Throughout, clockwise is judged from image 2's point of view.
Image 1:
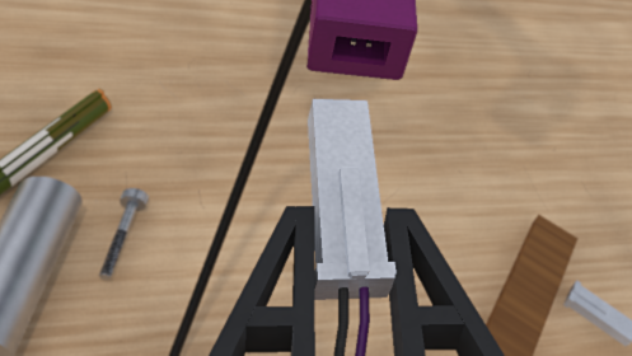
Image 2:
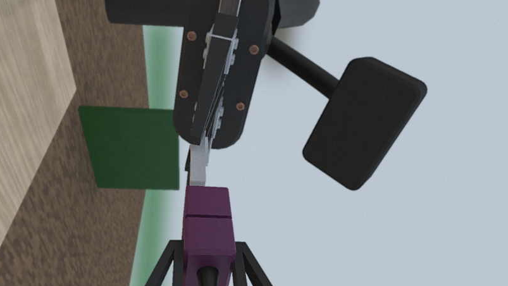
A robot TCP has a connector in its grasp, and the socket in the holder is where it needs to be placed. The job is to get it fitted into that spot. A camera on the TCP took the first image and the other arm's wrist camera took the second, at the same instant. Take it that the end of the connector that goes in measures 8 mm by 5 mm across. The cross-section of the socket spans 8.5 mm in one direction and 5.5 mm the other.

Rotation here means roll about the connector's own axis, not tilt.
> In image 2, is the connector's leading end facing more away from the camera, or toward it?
toward
